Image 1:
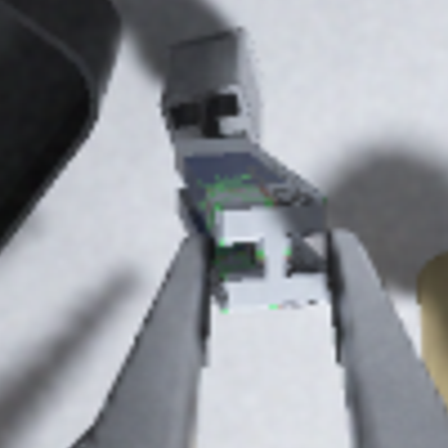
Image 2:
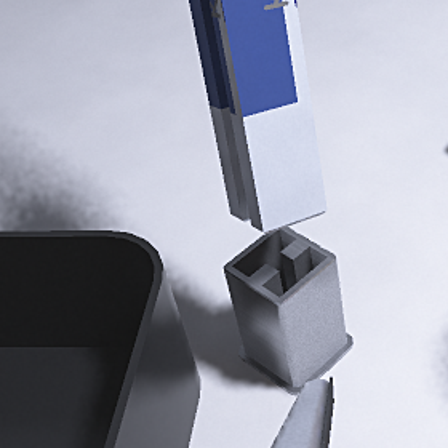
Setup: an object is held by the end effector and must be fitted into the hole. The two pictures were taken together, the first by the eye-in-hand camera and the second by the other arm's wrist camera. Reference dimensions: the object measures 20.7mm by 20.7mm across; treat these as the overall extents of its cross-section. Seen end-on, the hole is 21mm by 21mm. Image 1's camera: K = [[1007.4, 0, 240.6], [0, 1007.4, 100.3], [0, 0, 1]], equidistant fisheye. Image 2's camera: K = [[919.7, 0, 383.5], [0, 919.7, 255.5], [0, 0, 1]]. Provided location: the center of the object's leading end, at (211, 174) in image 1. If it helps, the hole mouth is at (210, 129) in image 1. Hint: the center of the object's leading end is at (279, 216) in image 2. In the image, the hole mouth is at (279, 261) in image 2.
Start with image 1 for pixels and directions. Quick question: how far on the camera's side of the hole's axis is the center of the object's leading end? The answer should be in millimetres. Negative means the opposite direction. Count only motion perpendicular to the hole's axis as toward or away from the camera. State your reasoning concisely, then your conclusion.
Image 1: tip at (211, 174), hole at (210, 129)
Image 2: tip at (279, 216), hole at (279, 261)
Let g be the gap along the axis, d the offset away from image 1's camera, and s the offset to the right in image 1
s ≈ 1.3 mm
In image 1 it looks 12.6 mm out along the axis: 0.43 g + 0.9 d = 12.6
In image 2 it looks 13.0 mm out along the axis: 0.7 g - 0.68 d + 0.21 s = 13.0
Solving: g = 21.7 mm, d = 3.6 mm
Answer: -3.6
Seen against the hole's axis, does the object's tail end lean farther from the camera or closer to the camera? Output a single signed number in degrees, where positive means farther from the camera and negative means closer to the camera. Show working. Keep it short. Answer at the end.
Tip at (211, 174)
50 mm back along its center line: (234, 205)
If it were straight, that would be at (202, 271)
The difference has a component of 61.3 px closer to the camera
At about 3.55 px/mm, that's 61.3 / 3.55 = 17.3 mm
Its tail end leans asin(17.3 / 50) = 20° that way, so its tip points farther from the camera
Answer: -20
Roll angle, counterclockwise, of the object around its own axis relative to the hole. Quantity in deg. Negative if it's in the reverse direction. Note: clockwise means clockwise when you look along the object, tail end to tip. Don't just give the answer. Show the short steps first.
Across its tip, its midline runs from (179, 176) to (242, 172)
Matched to the hole, that would run from (180, 183) to (241, 165)
So it's rolled about 13° clockwise
Answer: -13
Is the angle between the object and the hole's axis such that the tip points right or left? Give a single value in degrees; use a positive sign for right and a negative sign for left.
-7
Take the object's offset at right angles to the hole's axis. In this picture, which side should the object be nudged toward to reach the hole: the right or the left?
It should be nudged toward the left.
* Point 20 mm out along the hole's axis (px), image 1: (207, 160)
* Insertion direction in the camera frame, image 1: [0.01, -0.40, 0.91]
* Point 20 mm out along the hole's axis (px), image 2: (270, 214)
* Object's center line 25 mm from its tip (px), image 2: (264, 133)
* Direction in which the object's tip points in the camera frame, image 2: [0.11, 0.90, 0.41]
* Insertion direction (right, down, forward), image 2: [0.05, 0.70, 0.72]
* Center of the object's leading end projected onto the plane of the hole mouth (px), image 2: (288, 267)
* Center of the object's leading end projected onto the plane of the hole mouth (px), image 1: (214, 141)
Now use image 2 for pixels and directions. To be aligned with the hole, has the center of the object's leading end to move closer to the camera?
No
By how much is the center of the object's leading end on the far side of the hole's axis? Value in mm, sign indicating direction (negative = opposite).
-3.1
